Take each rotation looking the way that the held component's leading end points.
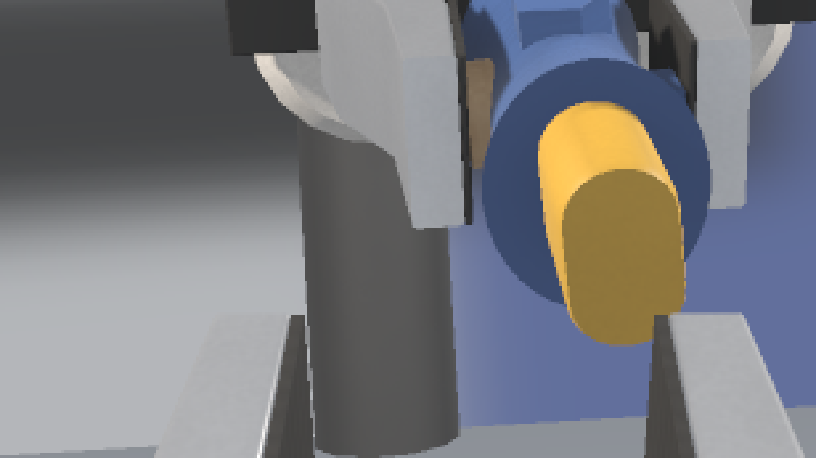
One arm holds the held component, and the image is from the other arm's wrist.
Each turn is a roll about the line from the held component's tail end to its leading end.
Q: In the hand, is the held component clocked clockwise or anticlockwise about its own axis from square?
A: Clockwise

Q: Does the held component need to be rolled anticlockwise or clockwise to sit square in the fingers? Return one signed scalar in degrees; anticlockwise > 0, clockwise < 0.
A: +5
